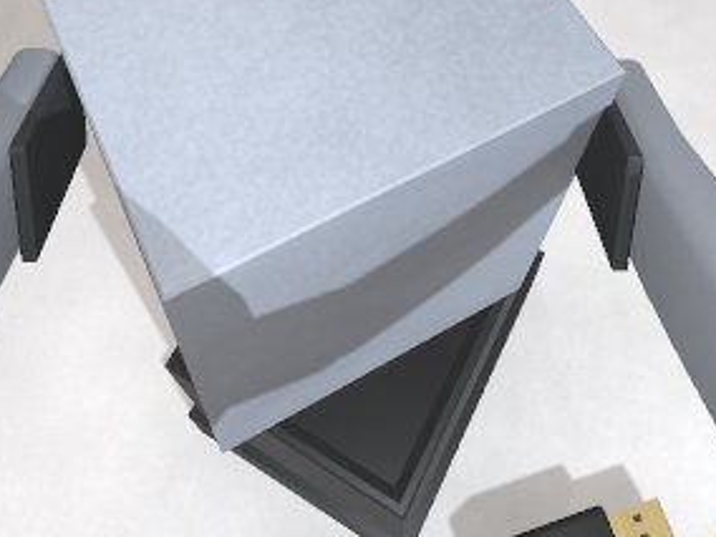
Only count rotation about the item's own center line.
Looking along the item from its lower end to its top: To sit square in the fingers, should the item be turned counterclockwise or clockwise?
Counterclockwise
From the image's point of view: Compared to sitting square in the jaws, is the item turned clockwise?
No
